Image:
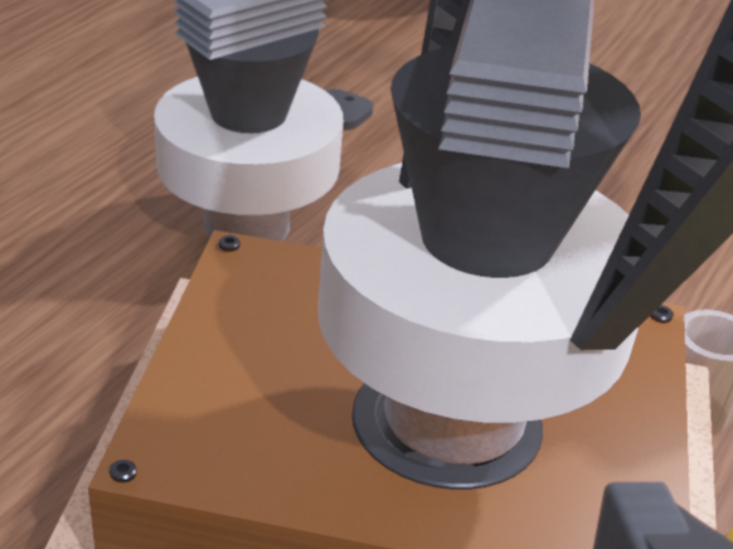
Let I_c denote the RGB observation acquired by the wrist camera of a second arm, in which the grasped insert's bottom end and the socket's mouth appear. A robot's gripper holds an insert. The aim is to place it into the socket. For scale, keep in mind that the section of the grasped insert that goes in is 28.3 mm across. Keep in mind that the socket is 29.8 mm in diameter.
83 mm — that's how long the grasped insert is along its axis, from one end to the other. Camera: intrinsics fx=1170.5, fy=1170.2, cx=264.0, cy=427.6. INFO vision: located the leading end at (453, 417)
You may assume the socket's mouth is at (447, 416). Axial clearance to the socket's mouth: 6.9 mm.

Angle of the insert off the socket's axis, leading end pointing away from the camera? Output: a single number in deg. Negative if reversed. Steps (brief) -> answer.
If it were straight, the insert would be seen about 48° from end-on
It's seen about 49° from end-on
Its back end leans 49 - 48 = 1° away from the camera, so its leading end points toward the camera
Final answer: -1
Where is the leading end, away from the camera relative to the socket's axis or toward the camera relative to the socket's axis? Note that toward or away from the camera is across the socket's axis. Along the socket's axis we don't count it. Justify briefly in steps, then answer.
Leading end at (453, 417), socket at (447, 416)
Gap along the axis ≈ 6.9 mm
Pushed straight in, it lands at (449, 441)
Its miss has a component of 24.2 px toward the camera
Scale that way ≈ 3.26 px/mm
Offset = 24.2 / 3.26 = 7.4 mm
Final answer: Toward
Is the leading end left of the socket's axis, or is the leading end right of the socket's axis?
Right
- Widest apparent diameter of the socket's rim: 142 px
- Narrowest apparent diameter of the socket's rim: 94 px
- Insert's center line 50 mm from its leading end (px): (494, 202)
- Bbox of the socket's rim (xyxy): [376, 370, 518, 466]
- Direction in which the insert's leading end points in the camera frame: [-0.03, 0.74, 0.68]
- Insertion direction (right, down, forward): [-0.03, 0.72, 0.69]
